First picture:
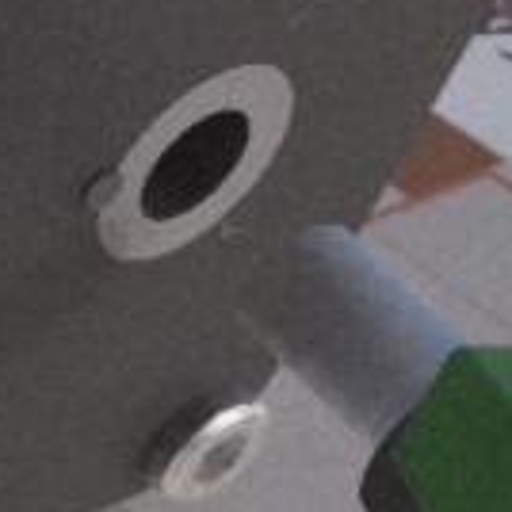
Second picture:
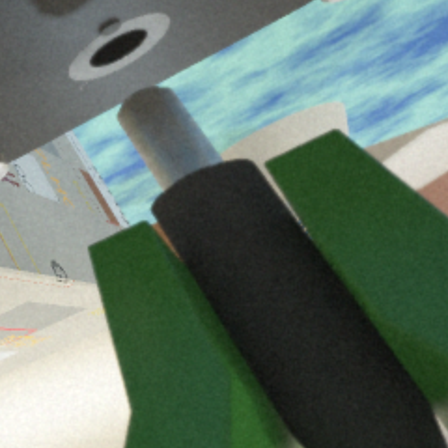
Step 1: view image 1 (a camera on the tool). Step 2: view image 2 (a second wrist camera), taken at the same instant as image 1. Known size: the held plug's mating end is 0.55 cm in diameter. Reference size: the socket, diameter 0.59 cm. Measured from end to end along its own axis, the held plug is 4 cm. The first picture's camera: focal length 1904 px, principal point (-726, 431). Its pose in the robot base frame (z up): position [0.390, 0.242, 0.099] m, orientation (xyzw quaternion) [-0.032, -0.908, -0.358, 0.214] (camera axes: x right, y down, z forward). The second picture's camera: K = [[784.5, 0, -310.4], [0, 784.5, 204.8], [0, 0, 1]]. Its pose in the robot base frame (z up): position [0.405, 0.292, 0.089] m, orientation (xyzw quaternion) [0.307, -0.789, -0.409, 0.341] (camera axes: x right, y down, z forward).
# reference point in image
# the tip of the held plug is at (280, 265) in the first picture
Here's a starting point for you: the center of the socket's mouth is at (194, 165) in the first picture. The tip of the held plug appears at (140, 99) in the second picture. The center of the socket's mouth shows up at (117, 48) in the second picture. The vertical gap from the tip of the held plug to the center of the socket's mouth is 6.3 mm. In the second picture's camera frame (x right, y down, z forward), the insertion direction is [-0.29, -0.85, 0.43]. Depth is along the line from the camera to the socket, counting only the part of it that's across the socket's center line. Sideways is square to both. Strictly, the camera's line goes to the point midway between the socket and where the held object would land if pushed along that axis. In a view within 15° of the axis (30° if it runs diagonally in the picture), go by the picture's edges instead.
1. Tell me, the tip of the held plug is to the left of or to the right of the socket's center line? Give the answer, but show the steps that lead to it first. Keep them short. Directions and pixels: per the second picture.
Tip at (140, 99), socket at (117, 48)
Gap along the axis ≈ 6.3 mm
Pushed straight in, it lands at (107, 50)
Its miss has a component of 9.9 px left
Scale that way ≈ 11.11 px/mm
Offset = 9.9 / 11.11 = 0.9 mm
=> left

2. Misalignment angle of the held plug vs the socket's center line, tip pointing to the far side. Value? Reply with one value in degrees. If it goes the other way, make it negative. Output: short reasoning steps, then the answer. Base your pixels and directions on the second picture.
If it were straight, the held plug would be seen about 71° from end-on
It's seen about 64° from end-on
Its tail end leans 71 - 64 = 7° to the near side, so its tip points to the far side
=> +7
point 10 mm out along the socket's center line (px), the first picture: (370, 297)
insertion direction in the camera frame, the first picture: [-0.41, -0.64, 0.65]
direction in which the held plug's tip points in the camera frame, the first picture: [-0.30, -0.66, 0.69]
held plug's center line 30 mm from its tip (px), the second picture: (334, 382)
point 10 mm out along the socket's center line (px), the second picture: (171, 126)
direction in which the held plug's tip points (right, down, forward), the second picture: [-0.21, -0.82, 0.53]
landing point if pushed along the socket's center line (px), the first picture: (175, 185)

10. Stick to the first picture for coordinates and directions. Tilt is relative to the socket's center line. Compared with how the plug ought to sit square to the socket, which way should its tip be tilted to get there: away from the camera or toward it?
Toward it

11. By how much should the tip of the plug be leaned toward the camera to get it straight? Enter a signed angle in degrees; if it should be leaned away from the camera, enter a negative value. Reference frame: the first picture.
6°

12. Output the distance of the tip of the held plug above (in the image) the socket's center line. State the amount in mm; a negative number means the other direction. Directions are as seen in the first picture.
-1.1

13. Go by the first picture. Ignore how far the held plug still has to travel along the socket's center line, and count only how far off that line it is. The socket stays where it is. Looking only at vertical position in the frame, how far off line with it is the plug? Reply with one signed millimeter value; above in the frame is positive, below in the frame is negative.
-1.1 mm
